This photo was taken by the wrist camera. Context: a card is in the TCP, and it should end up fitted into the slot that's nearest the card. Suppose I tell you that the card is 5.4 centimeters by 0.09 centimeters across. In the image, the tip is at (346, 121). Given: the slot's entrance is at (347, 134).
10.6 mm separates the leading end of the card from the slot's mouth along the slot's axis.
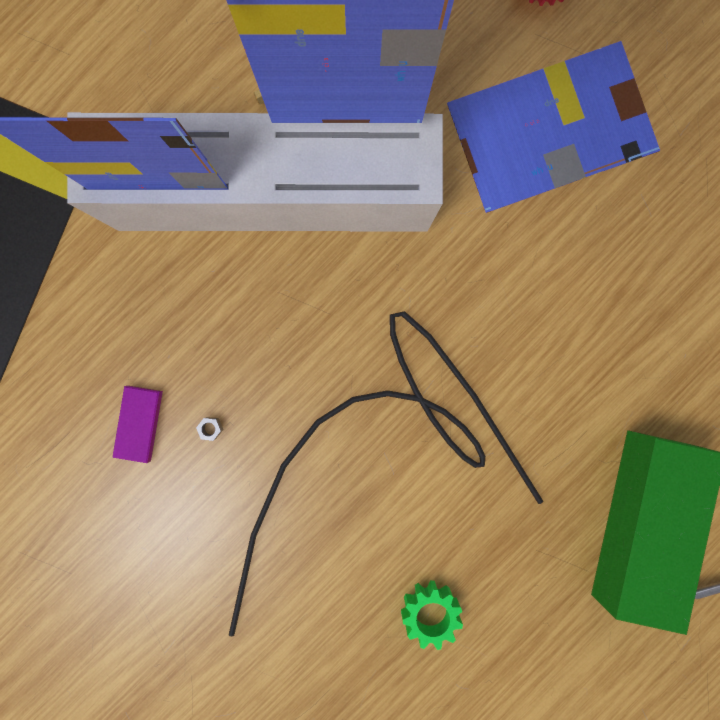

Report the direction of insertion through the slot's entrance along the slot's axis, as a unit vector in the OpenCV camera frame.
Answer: [-0.01, 0.00, 1.00]
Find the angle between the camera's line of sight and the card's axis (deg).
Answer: 26
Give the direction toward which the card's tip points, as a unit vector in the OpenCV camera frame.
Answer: [0.00, 0.00, 1.00]
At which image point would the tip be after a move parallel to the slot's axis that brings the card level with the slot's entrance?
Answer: (347, 135)
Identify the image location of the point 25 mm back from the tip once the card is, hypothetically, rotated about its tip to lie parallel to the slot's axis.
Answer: (345, 81)
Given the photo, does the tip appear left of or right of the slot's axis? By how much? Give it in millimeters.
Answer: 0.0 mm
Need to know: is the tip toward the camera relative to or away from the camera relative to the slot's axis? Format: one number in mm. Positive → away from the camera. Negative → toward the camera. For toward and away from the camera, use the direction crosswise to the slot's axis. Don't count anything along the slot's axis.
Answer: -0.4
